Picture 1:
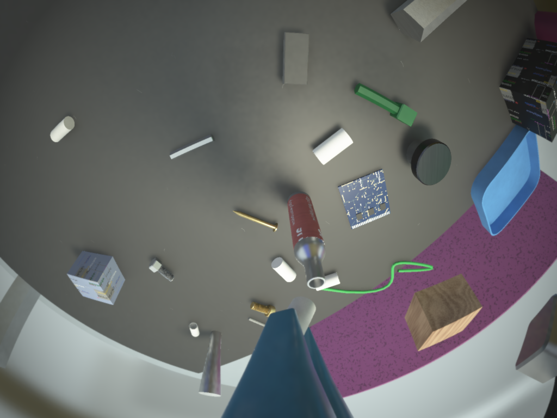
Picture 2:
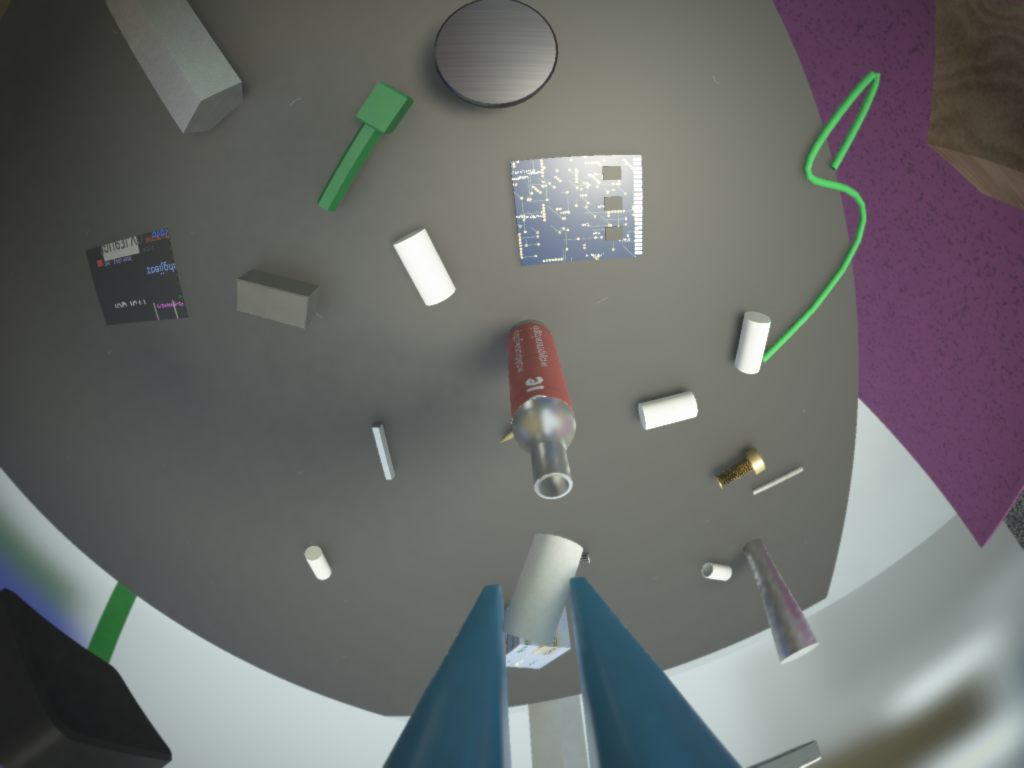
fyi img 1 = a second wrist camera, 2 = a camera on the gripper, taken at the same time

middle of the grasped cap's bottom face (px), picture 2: (558, 542)
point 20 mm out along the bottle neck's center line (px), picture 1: (321, 309)
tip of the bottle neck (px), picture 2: (553, 487)
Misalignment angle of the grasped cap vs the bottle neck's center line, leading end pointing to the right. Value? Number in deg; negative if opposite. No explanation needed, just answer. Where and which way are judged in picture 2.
25.3
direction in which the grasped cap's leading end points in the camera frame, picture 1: [0.41, -0.28, 0.87]
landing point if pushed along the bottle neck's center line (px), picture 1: (301, 288)
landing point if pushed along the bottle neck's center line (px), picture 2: (553, 507)
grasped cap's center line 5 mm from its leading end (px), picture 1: (300, 311)
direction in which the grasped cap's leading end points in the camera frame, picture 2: [0.34, -0.77, 0.54]
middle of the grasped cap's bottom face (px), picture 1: (303, 306)
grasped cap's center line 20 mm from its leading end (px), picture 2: (537, 603)
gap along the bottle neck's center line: 14.0 mm
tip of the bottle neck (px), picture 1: (316, 283)
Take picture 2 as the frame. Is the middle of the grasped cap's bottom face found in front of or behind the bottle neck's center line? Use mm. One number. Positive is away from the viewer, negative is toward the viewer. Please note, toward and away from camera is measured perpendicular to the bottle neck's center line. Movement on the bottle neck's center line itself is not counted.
10.4
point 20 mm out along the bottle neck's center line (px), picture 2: (561, 539)
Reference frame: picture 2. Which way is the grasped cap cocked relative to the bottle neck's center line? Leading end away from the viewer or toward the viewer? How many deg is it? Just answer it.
18.1° toward
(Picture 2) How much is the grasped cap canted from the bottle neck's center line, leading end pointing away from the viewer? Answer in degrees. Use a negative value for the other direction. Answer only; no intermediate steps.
-18.1
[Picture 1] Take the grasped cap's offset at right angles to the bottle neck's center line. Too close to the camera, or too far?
Too far.
